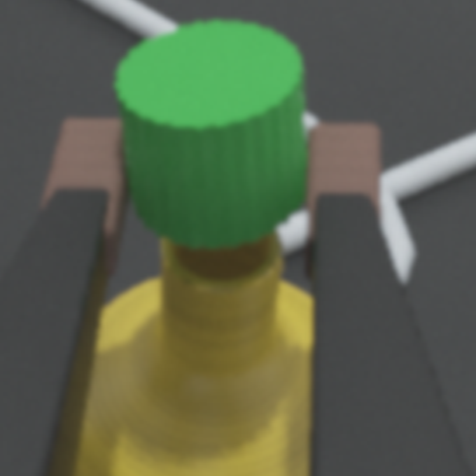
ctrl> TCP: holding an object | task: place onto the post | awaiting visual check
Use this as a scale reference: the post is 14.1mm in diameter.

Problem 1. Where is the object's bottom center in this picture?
(221, 188)

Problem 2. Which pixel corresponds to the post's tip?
(222, 242)

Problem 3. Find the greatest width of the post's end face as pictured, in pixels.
122

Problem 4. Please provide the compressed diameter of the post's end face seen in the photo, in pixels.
92

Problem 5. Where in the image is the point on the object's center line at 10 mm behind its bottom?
(213, 116)

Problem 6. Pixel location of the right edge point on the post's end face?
(282, 244)

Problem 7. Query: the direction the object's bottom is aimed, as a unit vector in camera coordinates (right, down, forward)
[0.04, 0.88, 0.47]

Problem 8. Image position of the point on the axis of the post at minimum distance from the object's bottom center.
(224, 194)

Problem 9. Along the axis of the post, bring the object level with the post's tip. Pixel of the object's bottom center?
(218, 237)

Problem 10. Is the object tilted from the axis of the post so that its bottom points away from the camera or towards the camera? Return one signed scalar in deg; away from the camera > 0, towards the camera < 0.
-6

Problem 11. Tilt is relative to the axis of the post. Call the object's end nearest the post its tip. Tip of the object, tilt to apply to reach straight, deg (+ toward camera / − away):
-6°

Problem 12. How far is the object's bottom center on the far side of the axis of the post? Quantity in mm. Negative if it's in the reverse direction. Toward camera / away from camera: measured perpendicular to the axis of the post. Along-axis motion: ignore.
1

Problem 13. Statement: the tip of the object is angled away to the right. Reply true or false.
true

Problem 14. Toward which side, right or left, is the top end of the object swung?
left
